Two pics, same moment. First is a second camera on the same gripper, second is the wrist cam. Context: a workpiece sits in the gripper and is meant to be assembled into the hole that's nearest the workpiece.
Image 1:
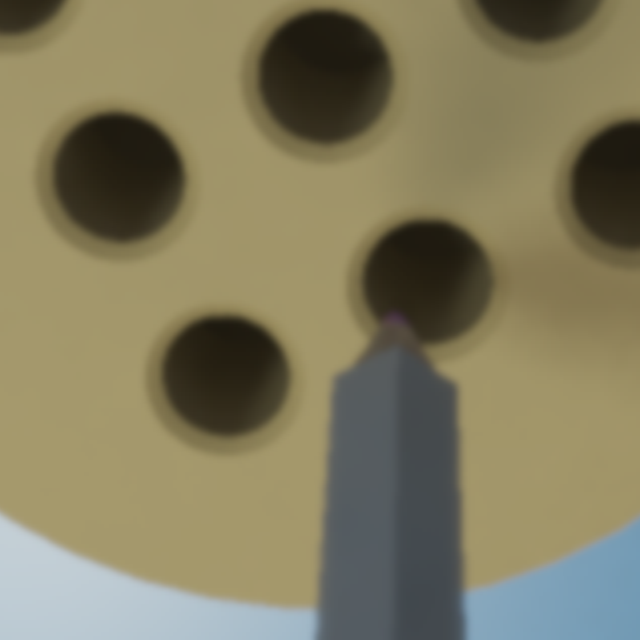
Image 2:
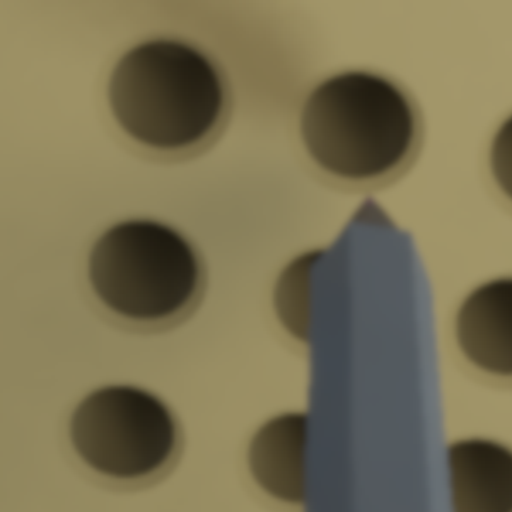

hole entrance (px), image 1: [427, 286]
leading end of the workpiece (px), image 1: [394, 319]
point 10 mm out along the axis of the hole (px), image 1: [425, 327]
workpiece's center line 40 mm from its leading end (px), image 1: [390, 558]
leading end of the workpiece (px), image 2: [369, 201]
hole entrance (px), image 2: [356, 130]
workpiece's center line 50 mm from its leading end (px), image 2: [377, 452]
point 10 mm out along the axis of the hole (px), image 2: [354, 173]
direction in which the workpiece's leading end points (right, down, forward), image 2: [-0.02, -0.48, 0.88]
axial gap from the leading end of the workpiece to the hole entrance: 11.2 mm
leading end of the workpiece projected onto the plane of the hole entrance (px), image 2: [370, 152]
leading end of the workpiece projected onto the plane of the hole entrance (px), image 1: [398, 274]
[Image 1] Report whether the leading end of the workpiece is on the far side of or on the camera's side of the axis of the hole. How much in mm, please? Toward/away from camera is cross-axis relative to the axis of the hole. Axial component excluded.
camera's side, 0.8 mm
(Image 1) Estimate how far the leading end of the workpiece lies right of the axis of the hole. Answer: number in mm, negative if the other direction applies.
-2.3
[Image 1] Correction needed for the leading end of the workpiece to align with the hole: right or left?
right
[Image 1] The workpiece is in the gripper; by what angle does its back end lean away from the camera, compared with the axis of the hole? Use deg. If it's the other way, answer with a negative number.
3
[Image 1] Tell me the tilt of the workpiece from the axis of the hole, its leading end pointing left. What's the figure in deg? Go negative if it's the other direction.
1
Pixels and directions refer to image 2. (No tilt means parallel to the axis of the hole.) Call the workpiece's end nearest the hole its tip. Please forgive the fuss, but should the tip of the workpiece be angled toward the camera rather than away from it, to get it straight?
Yes
